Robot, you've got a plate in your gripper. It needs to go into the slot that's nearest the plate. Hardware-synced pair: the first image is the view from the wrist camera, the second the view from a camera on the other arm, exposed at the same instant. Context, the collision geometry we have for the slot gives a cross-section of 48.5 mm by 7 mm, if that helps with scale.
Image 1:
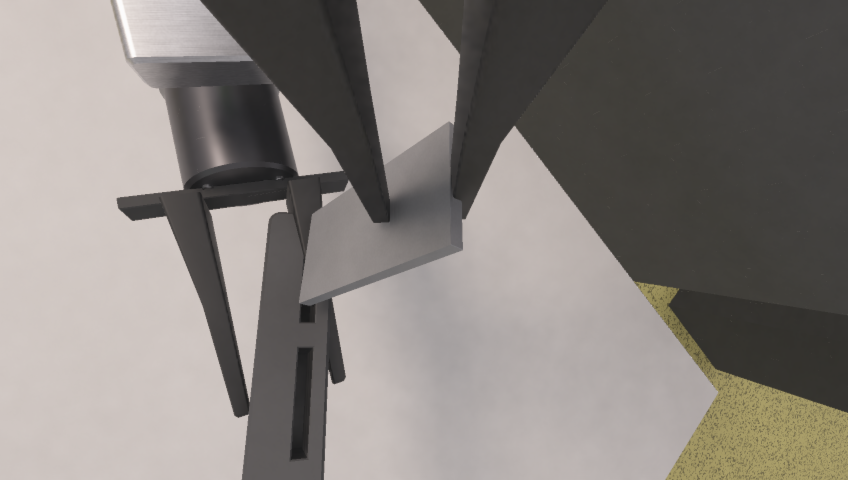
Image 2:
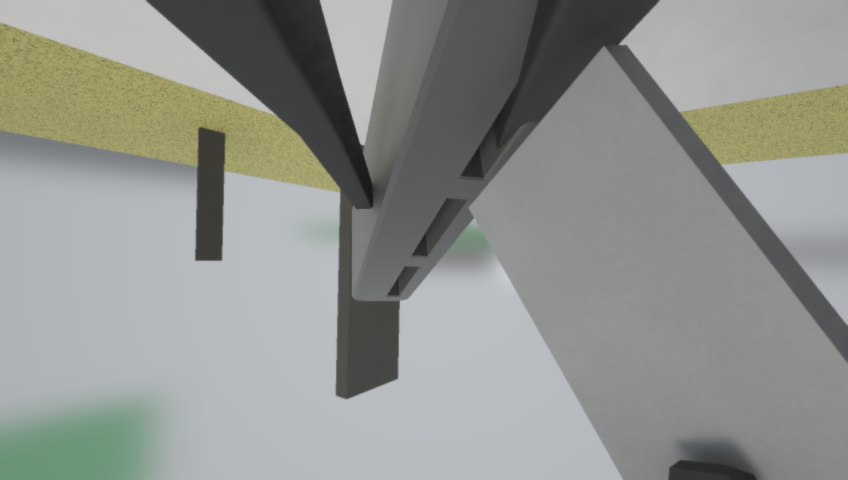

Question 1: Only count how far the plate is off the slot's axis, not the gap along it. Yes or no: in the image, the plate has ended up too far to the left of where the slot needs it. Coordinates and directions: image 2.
No
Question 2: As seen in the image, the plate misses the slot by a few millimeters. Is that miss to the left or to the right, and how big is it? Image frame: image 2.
To the right, 2.3 mm
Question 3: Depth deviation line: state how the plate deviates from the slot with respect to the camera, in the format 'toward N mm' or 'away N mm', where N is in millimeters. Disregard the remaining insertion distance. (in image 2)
toward 5.1 mm
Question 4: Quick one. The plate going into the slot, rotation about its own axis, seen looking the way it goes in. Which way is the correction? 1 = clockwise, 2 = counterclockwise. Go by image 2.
2
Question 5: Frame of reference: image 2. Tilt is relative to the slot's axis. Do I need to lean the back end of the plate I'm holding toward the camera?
Yes.
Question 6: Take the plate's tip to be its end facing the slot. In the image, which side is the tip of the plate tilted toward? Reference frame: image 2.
Left
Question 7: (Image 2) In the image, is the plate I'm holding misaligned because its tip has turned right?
No
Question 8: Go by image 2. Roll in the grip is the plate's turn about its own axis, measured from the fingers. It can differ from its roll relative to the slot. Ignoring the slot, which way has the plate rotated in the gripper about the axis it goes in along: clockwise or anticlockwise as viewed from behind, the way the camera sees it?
clockwise
